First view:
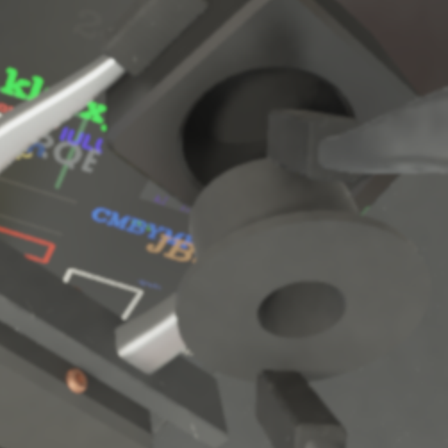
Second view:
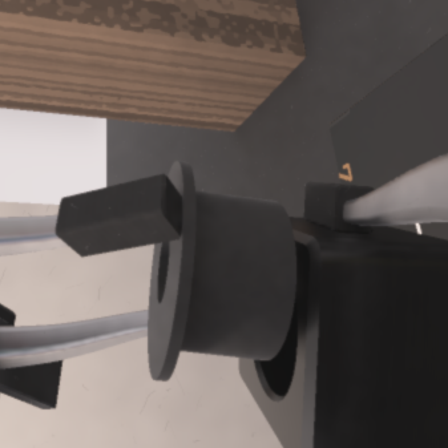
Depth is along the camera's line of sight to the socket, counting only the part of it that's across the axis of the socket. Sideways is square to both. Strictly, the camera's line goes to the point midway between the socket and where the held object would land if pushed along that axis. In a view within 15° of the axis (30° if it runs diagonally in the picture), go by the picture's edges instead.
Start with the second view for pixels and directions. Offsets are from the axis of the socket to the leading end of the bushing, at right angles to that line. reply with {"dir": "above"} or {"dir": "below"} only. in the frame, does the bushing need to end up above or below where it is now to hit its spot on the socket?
{"dir": "below"}
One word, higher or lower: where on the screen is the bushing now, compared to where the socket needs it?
higher
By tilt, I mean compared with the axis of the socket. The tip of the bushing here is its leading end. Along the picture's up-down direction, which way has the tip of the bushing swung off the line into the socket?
Downward
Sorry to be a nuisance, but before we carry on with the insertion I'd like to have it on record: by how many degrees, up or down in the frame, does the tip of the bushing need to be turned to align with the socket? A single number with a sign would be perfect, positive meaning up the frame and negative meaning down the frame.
+4°
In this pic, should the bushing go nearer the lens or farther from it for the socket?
Farther
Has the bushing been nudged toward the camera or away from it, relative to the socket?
Toward it
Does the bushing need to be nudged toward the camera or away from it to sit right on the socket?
Away from it
